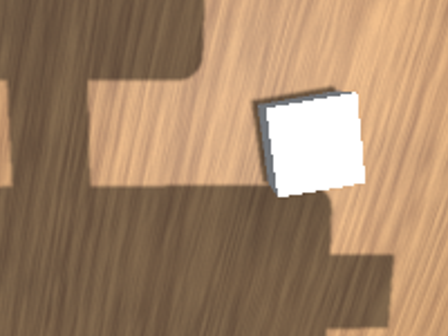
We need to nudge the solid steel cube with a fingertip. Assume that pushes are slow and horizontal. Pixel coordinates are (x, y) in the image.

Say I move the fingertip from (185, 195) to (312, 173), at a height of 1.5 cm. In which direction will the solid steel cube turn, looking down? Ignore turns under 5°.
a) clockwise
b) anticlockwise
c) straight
b
